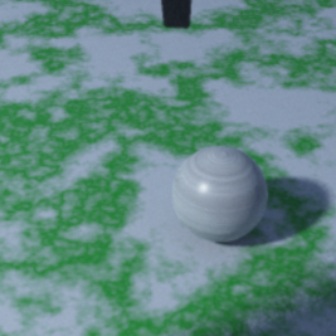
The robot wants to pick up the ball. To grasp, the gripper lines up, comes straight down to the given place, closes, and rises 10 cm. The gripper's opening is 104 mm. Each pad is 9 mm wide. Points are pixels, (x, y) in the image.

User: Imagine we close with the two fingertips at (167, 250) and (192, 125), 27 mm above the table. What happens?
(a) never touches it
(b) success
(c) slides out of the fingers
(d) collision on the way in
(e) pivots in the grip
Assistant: c
